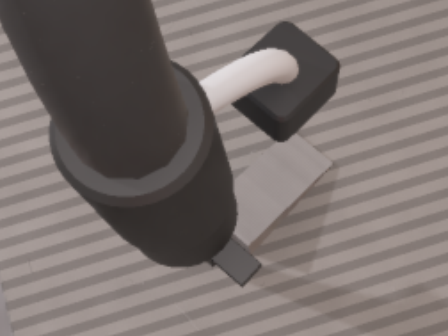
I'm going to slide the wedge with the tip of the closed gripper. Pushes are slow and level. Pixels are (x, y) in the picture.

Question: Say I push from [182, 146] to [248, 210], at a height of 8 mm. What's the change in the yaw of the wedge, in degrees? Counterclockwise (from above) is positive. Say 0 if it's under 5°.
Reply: 26
